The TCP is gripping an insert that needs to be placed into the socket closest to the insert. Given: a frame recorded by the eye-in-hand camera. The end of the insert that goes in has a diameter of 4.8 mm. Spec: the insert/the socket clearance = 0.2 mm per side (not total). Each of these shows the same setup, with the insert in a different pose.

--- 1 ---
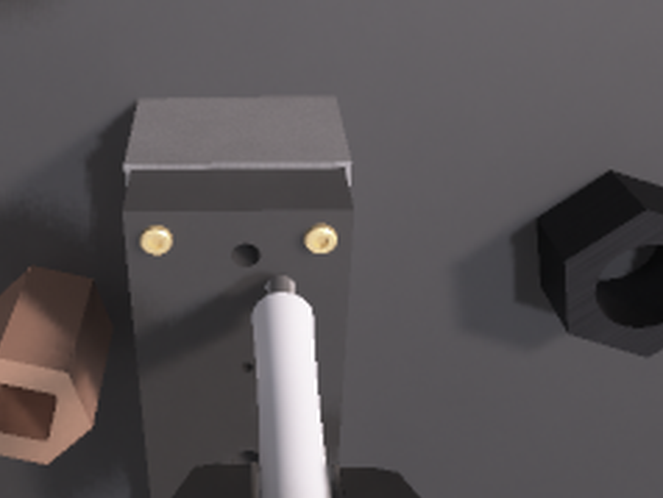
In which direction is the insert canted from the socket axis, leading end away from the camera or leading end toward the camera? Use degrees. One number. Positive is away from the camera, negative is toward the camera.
+5
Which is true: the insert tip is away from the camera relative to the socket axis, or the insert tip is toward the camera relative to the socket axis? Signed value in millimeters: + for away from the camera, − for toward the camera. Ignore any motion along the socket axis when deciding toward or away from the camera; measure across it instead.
+6.5
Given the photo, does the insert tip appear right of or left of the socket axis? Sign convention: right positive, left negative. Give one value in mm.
+5.8
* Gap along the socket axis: 0.6 mm

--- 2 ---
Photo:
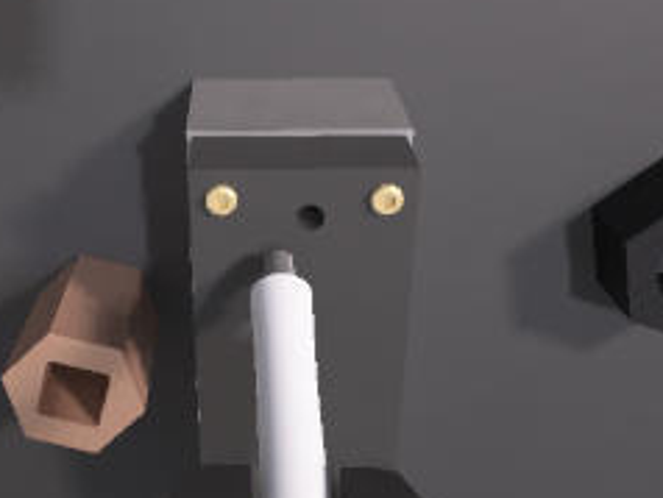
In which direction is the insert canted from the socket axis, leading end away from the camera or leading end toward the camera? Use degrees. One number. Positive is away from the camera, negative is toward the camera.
-8
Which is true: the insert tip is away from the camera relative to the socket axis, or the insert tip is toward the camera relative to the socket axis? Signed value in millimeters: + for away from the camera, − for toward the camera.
+6.2
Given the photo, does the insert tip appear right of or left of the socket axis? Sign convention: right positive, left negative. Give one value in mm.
-6.2
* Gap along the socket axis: 2.8 mm
